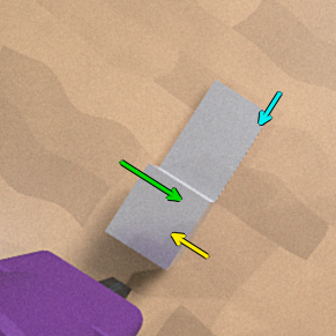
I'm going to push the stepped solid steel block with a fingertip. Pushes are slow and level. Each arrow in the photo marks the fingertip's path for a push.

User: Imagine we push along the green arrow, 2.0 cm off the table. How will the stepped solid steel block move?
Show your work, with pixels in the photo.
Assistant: The push goes from (121, 162) to (178, 198).
In the photo, it goes mostly right.
The center of mass is at (177, 197).
The push's line passes through the center of mass.
Pushing right, through the center of mass, slides it with almost no turn.
Answer: It slides along with almost no turn.
